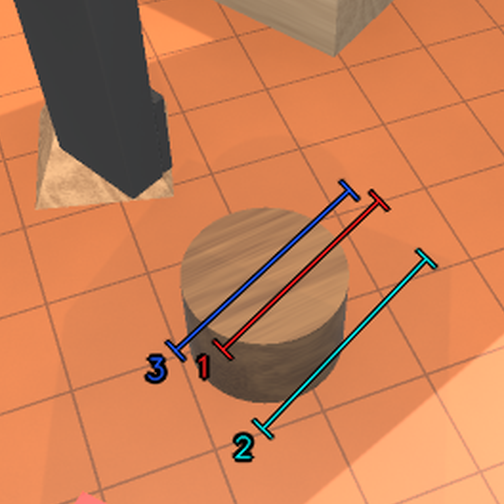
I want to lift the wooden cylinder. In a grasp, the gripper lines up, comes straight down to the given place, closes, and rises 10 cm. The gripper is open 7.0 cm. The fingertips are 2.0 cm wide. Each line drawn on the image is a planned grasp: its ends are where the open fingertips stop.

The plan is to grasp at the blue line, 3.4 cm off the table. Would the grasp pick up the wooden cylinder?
No
